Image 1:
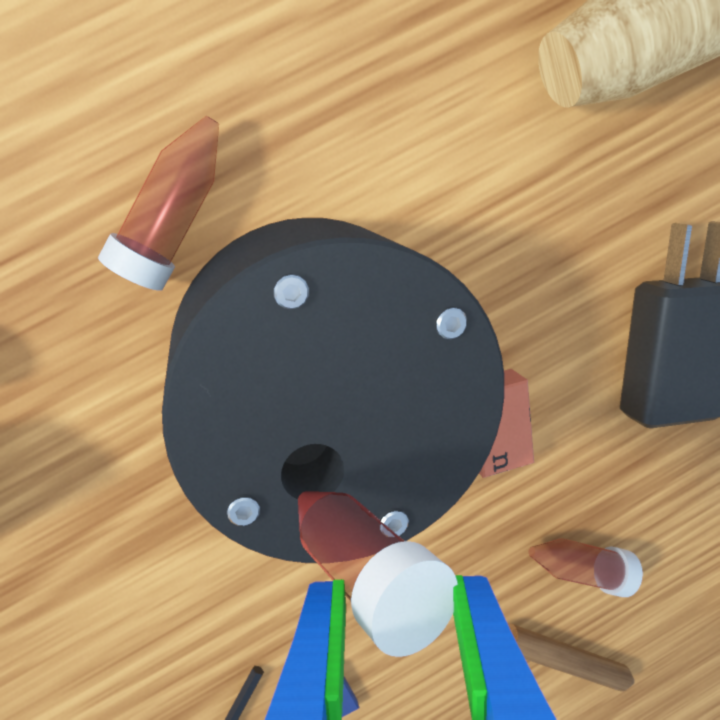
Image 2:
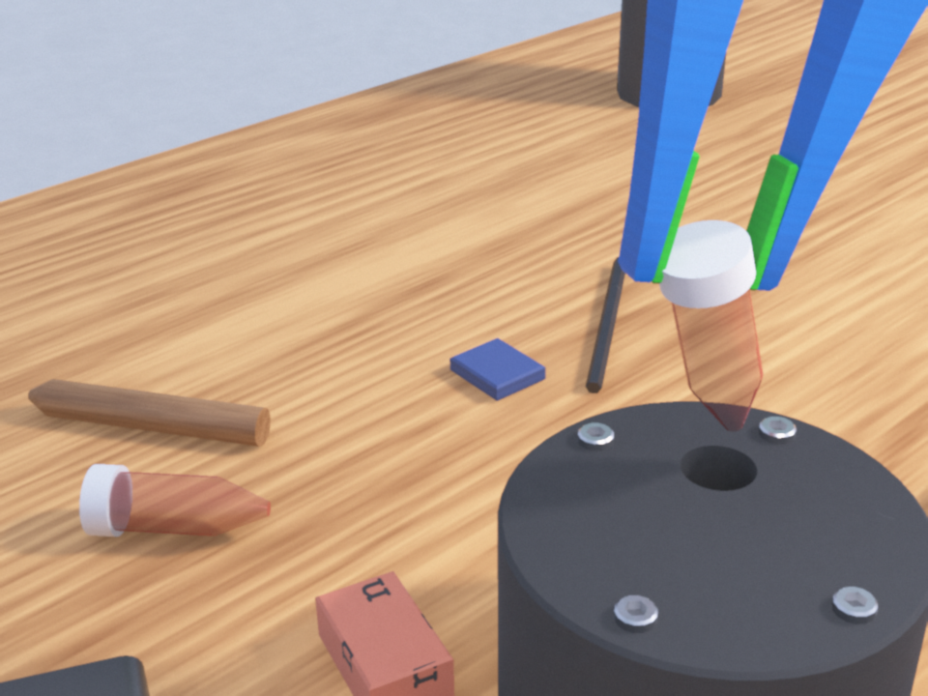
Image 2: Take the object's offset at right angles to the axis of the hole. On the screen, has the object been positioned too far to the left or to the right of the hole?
It has been positioned too far to the right.

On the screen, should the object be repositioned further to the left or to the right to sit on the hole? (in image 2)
It should be repositioned further to the left.

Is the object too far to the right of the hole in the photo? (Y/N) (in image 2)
Y

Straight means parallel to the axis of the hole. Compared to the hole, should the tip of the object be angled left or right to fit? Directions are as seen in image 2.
Left.

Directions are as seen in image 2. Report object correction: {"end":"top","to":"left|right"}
{"end":"top","to":"right"}

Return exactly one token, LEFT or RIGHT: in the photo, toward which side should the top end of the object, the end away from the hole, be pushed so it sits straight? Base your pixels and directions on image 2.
RIGHT

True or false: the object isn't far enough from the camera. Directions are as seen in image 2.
False

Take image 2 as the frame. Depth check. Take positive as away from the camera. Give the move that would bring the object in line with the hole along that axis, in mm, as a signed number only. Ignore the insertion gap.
-3

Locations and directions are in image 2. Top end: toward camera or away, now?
toward
